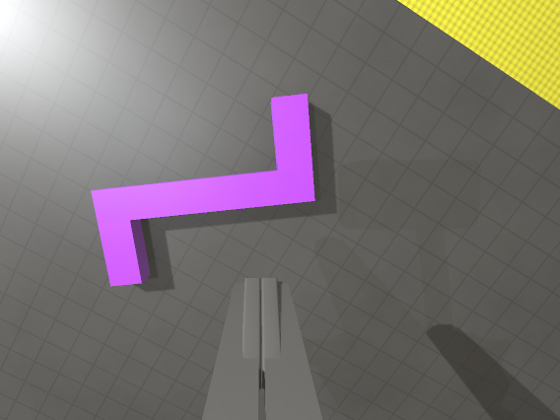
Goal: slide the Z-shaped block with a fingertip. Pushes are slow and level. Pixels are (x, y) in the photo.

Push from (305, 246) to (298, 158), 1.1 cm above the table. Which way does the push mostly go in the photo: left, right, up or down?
up

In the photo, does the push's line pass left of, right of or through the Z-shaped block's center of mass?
Right of it

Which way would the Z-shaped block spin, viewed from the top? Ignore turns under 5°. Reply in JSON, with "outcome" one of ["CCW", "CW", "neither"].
{"outcome": "CCW"}
